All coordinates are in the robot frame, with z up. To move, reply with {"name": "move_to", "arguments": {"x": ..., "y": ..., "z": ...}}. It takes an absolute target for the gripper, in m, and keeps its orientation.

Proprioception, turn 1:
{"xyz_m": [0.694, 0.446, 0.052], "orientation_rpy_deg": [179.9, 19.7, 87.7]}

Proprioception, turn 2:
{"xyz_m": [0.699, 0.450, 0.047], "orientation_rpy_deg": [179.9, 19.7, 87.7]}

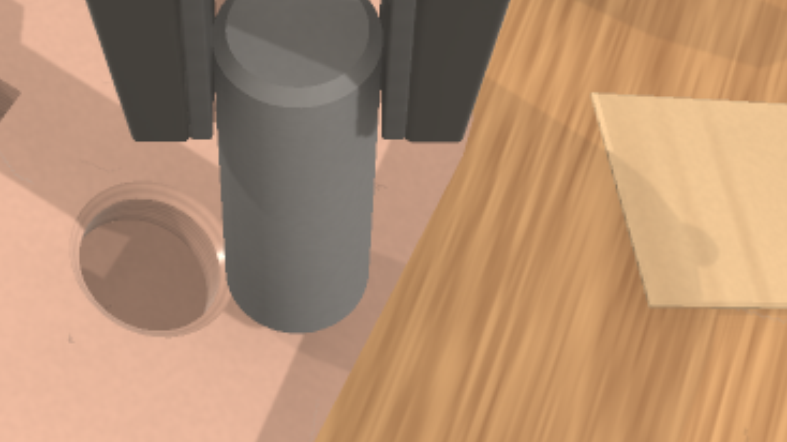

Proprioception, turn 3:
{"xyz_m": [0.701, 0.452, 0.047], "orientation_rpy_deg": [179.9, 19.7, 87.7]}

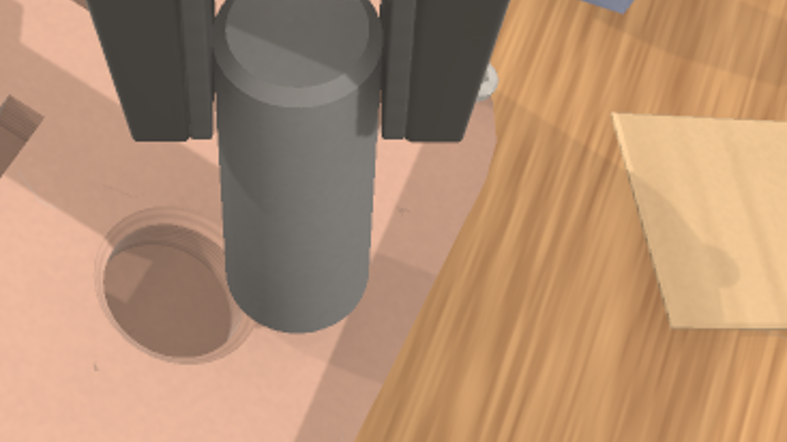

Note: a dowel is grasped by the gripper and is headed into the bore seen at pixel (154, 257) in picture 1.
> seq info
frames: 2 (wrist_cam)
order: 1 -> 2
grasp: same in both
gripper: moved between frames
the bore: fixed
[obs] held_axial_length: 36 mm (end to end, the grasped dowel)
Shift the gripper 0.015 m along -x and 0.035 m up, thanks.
{"name": "move_to", "arguments": {"x": 0.686, "y": 0.452, "z": 0.082}}
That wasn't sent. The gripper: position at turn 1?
[0.694, 0.446, 0.052]
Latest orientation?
[179.9, 19.7, 87.7]
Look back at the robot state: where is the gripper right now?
[0.701, 0.452, 0.047]
